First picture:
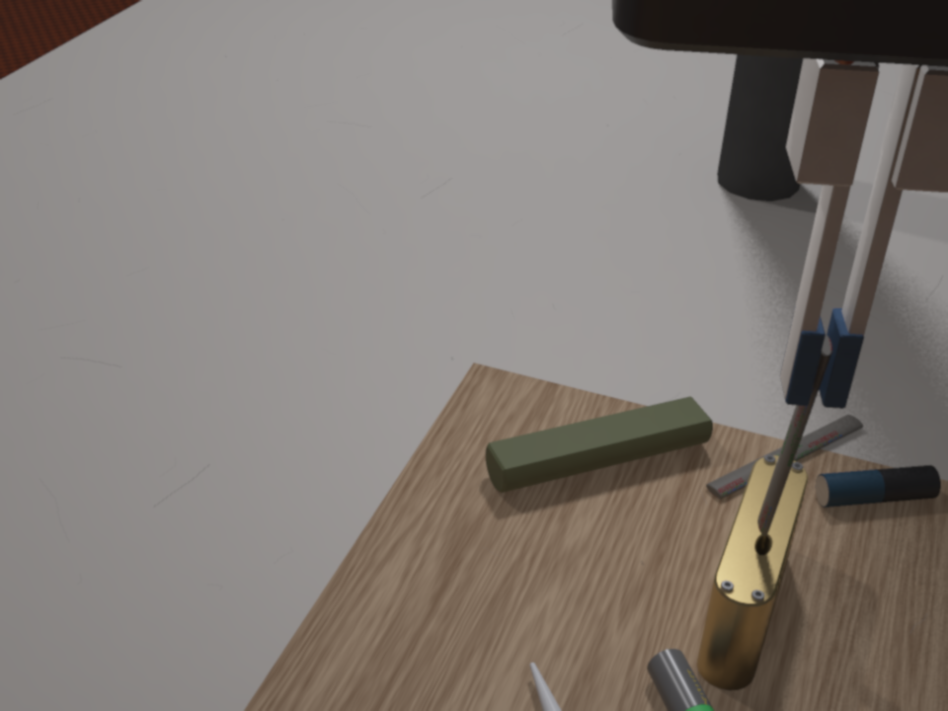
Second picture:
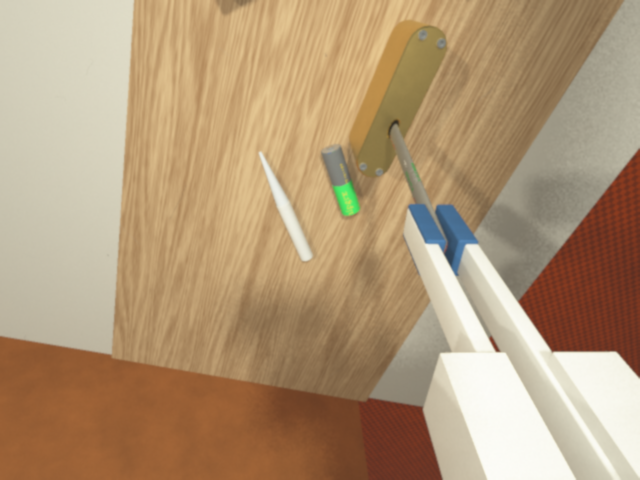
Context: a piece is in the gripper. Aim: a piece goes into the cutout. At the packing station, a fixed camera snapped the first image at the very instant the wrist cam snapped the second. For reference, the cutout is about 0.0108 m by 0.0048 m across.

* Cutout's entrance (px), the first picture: (763, 544)
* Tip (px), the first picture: (763, 525)
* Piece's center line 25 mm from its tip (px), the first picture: (778, 480)
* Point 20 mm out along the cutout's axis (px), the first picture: (773, 502)
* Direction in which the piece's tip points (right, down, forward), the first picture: [-0.04, 0.70, 0.71]
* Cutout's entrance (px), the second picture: (393, 128)
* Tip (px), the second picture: (394, 132)
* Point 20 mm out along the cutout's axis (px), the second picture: (401, 140)
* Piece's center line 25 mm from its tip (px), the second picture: (403, 156)
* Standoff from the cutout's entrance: 8.6 mm
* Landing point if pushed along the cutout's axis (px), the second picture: (391, 127)
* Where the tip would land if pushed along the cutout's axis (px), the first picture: (759, 542)
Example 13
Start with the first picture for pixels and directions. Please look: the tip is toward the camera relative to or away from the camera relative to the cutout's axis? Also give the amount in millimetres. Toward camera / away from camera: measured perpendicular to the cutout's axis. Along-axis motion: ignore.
0.2 mm away
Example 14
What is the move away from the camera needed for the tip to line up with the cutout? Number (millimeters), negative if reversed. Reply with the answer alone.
-0.2
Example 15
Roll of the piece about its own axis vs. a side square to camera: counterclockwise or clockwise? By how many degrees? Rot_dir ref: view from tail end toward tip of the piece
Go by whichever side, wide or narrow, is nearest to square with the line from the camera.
19° counterclockwise
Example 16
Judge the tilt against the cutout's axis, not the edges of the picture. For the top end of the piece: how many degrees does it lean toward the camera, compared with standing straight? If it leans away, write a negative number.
+9°
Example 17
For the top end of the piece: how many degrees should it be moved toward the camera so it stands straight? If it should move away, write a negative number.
-9°
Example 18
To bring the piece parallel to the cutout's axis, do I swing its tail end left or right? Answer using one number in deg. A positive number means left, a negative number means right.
4
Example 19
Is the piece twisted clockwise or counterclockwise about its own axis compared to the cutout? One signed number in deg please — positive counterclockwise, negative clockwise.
18
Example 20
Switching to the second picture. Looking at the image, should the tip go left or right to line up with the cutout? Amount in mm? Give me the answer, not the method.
1.5 mm right
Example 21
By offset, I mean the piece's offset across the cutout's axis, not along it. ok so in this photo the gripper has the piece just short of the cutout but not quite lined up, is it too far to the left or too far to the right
too far to the left
